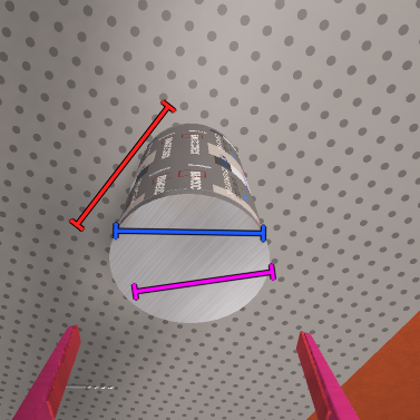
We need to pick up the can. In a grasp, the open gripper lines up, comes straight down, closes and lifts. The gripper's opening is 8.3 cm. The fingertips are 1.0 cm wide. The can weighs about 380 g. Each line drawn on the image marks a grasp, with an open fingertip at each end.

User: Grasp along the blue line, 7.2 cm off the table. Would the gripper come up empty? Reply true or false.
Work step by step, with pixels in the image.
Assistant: Open fingertips: (115, 230) and (263, 233)
Way in: clear.
The fingers overlap it by 3.8 cm from their tips.
Width at the pads: 7.3 cm
Once gripped, the pads press on it head-on.
Weight: about 380 g
Center of mass: (189, 209), 0.5 cm horizontally from the middle of where it's gripped
The pads can hold that.
Answer: false
